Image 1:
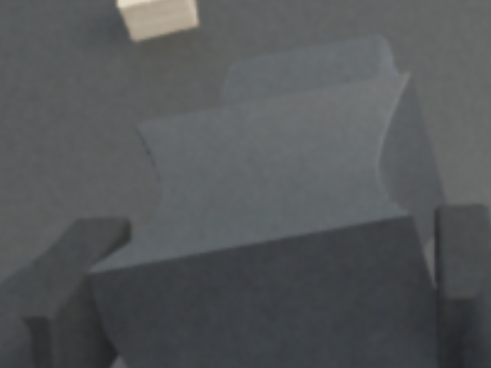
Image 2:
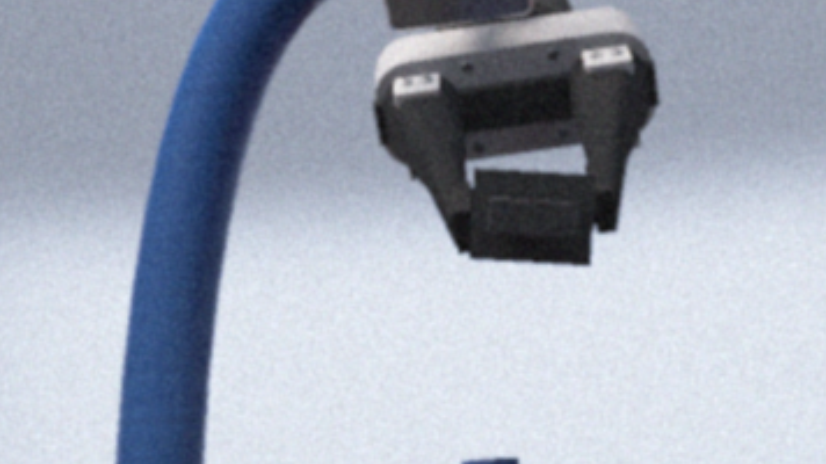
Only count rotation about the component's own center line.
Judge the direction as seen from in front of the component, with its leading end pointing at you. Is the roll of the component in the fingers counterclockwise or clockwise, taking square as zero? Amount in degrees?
11 degrees clockwise
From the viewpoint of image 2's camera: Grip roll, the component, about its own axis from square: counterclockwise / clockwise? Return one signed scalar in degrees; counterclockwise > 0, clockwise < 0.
-11
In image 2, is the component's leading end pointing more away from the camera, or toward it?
toward
